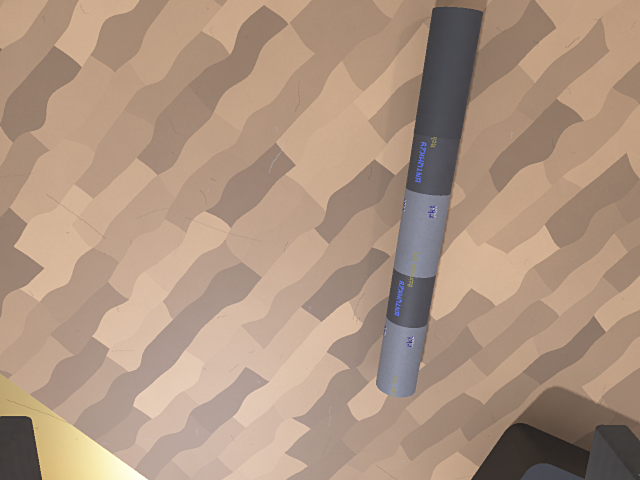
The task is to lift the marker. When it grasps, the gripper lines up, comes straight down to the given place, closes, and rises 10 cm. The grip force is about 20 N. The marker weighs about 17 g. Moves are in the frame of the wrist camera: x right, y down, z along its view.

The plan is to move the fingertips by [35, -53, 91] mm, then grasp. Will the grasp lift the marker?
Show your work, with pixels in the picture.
Open fingertips: [269, 204] and [558, 209]
Their height above the table: 7 mm
Way in: clear.
The fingers overlap it by 9 mm from their tips.
Width at the pads: 16 mm
Once gripped, the pads press on it head-on.
Weight: about 17 g
Center of mass: [423, 217], 4 mm horizontally from the middle of where it's gripped
The pads can hold that.
Answer: Yes
